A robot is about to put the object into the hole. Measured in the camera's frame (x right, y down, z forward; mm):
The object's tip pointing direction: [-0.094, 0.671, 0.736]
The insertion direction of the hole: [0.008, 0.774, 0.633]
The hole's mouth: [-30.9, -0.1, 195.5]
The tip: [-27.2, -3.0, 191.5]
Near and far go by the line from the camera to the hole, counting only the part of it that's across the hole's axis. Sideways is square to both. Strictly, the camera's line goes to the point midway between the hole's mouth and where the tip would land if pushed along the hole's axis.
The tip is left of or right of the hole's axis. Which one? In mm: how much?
Right, 3.5 mm

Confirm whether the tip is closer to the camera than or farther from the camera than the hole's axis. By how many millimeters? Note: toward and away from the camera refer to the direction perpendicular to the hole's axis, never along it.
Closer, 1.9 mm

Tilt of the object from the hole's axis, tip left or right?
Left

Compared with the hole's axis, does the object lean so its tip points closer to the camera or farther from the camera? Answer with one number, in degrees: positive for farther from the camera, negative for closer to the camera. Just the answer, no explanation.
9
